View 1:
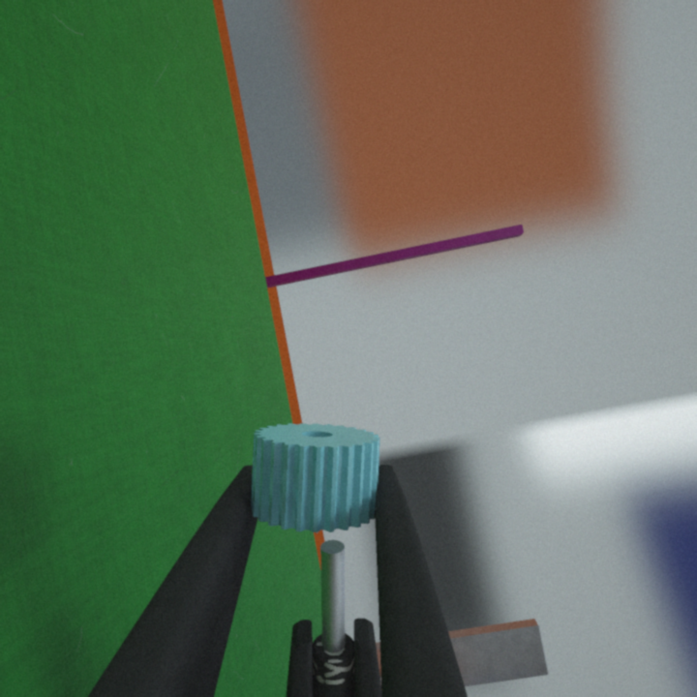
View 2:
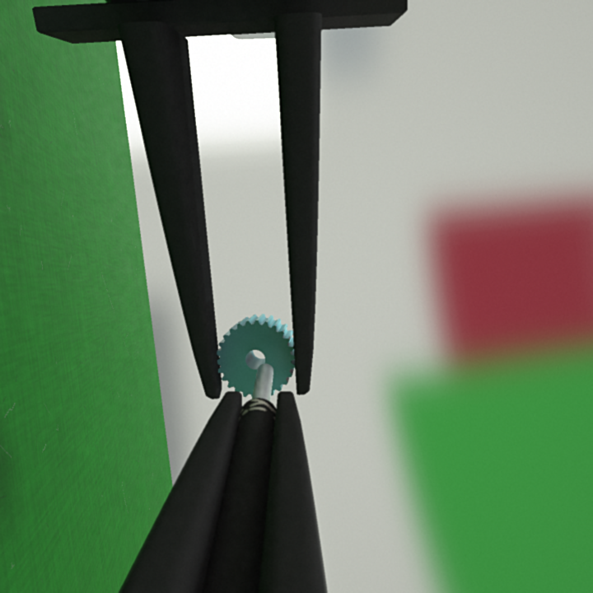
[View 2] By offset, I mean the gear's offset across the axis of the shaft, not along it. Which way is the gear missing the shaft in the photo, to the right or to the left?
It's missing it to the left.

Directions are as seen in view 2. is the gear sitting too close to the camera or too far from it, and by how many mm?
too far from the camera, 1 mm

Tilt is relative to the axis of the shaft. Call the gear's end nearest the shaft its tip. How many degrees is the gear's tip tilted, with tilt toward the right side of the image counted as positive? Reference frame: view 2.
-5°

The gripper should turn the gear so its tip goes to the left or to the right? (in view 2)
So the tip goes to the right.

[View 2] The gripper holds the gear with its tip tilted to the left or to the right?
The tip is tilted to the left.

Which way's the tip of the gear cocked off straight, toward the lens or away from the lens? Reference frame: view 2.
Toward
